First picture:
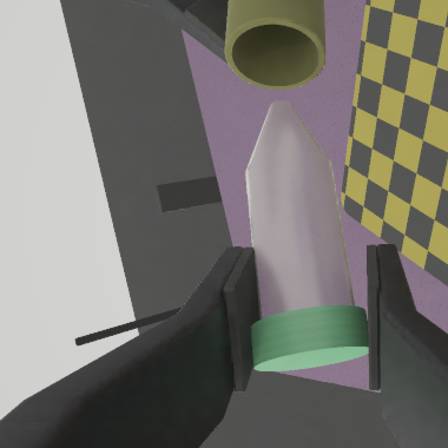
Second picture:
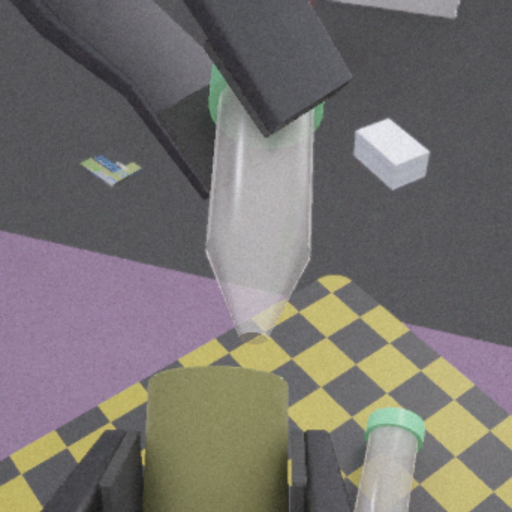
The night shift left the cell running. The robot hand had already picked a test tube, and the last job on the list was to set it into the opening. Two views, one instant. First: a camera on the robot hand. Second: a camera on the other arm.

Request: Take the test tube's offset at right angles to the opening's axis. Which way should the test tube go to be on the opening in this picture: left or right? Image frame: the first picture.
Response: left
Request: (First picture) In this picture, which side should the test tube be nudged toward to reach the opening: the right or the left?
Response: It should be nudged toward the left.
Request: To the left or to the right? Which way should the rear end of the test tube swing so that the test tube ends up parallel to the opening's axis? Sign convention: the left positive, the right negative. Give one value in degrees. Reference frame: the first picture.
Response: 7.0
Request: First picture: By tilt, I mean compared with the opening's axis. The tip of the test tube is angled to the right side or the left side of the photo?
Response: It is angled to the left side.
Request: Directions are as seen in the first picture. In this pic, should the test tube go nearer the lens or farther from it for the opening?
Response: Nearer
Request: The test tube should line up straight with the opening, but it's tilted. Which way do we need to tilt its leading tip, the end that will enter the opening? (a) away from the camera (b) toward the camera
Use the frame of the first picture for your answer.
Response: a
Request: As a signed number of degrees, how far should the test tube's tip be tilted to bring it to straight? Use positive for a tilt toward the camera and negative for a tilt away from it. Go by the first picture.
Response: -4.7°
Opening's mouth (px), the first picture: (276, 57)
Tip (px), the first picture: (280, 105)
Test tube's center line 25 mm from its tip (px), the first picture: (291, 191)
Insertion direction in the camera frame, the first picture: [-0.05, -0.88, 0.47]
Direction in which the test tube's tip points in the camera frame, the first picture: [-0.16, -0.91, 0.37]
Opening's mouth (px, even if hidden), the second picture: (218, 383)
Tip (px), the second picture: (253, 338)
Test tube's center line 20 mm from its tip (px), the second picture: (258, 250)
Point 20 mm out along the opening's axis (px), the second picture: (221, 283)
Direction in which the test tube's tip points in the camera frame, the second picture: [-0.03, 0.93, -0.36]
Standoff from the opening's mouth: 10.0 mm
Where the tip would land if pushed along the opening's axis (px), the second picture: (252, 388)
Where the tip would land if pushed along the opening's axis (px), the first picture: (281, 76)
